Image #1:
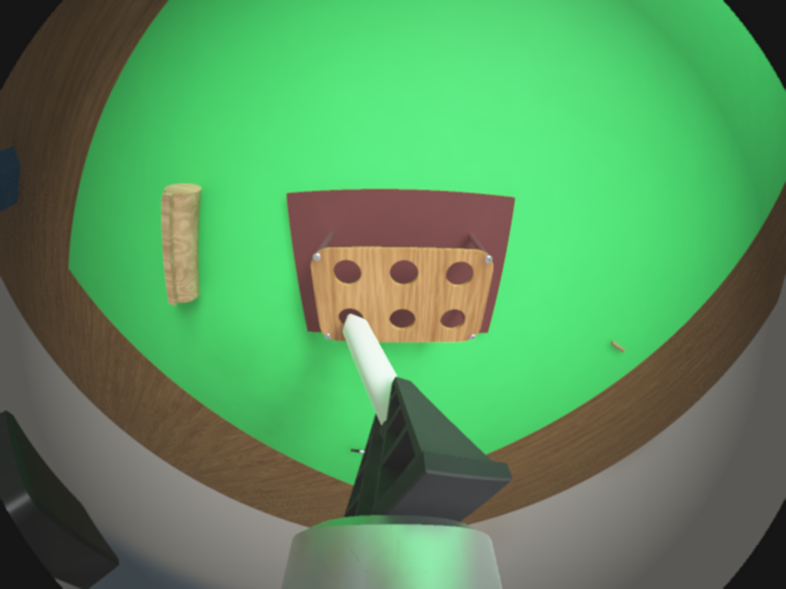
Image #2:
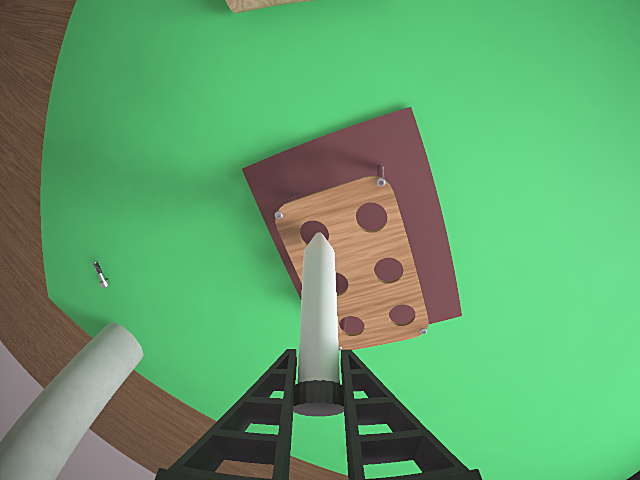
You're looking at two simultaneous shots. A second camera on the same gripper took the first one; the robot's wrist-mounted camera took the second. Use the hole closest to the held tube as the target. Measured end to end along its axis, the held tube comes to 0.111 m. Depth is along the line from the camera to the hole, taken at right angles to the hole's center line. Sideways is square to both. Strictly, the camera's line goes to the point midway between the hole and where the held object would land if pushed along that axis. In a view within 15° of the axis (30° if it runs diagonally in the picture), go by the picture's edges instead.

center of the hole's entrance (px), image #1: [350, 319]
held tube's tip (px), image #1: [350, 316]
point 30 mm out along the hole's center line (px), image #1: [345, 344]
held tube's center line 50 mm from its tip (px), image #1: [369, 358]
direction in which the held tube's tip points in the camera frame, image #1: [-0.36, -0.45, 0.82]
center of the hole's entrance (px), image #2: [313, 234]
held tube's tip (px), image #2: [319, 235]
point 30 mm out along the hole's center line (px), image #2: [303, 254]
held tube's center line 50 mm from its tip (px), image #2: [318, 297]
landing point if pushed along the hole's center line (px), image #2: [319, 233]
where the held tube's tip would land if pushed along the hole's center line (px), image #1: [350, 314]
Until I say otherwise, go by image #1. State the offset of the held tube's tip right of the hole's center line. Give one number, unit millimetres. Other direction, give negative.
-0.7
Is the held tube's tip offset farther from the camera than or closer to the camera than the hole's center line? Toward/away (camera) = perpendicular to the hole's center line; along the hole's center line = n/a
closer
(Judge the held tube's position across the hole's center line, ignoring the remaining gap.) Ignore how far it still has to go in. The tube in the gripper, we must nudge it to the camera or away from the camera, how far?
Away from the camera, 4.2 mm.
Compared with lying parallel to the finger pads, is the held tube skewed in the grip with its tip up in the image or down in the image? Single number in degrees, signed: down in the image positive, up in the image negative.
0.0
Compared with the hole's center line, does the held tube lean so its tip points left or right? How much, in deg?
left, 19.7°
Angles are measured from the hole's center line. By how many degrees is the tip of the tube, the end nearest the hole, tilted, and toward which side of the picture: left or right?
19.7° to the left
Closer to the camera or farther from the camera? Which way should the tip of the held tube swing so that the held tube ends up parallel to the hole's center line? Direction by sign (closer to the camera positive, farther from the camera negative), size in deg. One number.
7.8
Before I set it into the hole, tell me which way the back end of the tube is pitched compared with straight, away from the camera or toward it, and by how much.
Toward the camera by 7.8°
